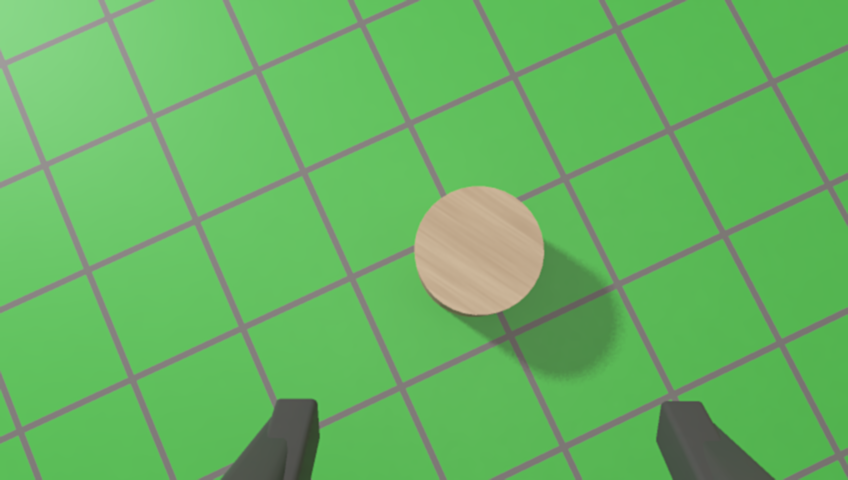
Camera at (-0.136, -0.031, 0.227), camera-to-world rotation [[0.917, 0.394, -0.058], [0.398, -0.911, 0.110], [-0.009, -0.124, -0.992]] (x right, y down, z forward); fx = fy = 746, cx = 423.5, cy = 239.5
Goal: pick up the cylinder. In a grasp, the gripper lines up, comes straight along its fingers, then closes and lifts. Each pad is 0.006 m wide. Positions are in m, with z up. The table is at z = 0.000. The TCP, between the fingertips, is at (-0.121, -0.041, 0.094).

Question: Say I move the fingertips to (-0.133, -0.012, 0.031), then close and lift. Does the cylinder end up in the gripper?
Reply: No
